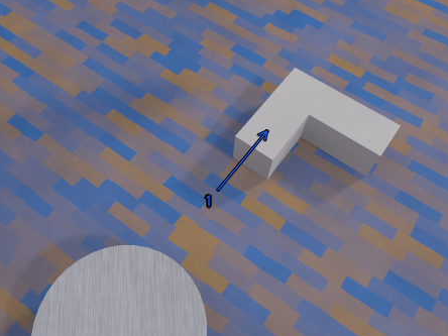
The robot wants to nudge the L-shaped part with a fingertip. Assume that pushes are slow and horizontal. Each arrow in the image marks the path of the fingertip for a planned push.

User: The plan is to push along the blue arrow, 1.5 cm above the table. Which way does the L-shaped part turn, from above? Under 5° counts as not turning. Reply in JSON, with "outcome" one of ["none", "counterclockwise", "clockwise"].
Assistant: {"outcome": "clockwise"}
